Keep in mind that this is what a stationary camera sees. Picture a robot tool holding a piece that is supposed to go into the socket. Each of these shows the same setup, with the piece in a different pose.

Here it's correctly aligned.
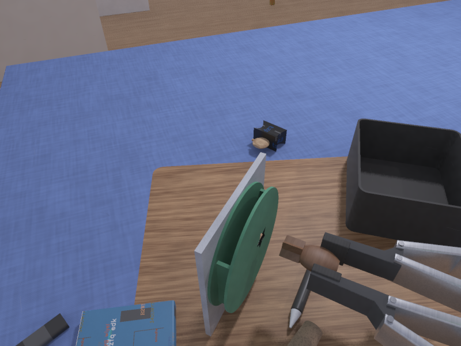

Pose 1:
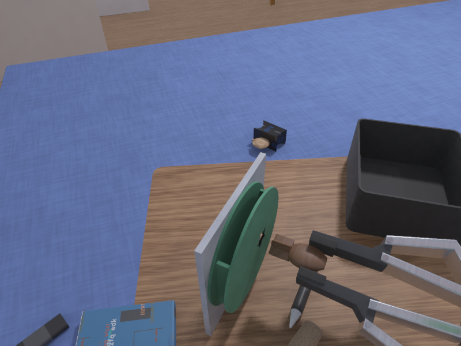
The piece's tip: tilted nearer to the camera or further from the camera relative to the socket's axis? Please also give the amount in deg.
2 deg further
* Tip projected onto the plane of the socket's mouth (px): (261, 241)
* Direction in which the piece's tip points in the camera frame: [-0.90, -0.26, 0.36]

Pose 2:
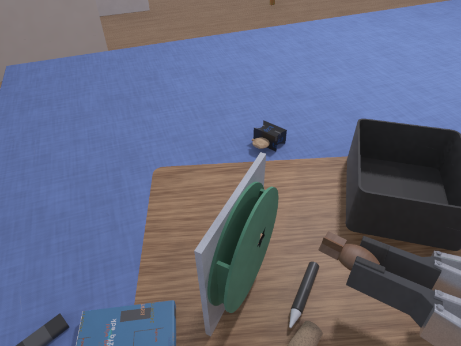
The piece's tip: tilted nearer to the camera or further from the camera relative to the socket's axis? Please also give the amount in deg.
5 deg further
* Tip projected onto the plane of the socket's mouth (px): (269, 222)
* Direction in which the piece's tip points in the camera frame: [-0.82, -0.38, 0.43]

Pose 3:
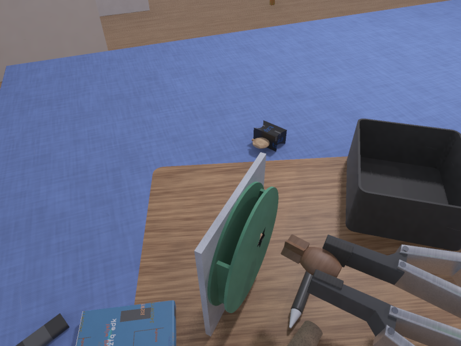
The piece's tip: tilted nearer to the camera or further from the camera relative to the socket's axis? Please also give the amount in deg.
7 deg further
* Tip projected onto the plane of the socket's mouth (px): (262, 235)
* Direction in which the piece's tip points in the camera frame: [-0.81, -0.37, 0.46]

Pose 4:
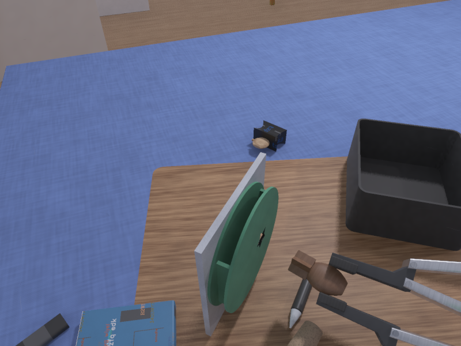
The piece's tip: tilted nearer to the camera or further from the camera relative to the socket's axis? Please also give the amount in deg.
6 deg further
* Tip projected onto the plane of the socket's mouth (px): (261, 247)
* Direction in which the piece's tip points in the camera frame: [-0.81, -0.38, 0.45]

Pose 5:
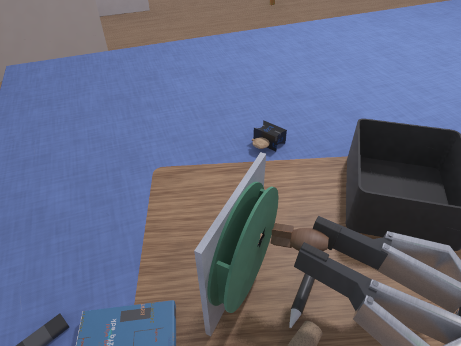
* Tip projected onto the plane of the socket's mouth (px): (264, 231)
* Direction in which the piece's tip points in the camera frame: [-0.95, -0.10, 0.31]

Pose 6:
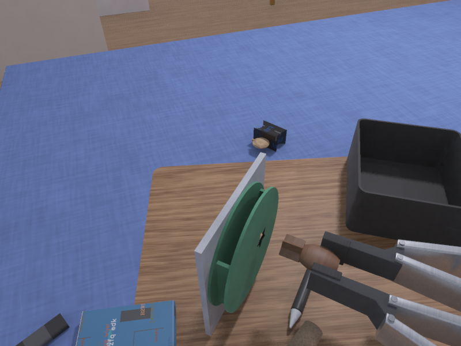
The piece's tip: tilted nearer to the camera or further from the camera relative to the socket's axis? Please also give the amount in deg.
0 deg
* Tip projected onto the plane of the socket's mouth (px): (261, 237)
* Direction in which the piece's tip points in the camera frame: [-0.90, -0.29, 0.33]

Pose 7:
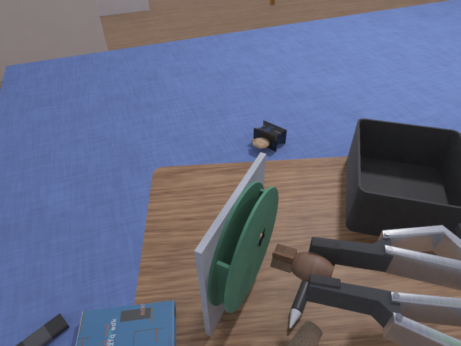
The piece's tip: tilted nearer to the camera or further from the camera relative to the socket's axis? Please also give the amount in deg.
4 deg further
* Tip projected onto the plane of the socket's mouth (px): (255, 248)
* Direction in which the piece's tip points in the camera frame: [-0.90, -0.20, 0.39]
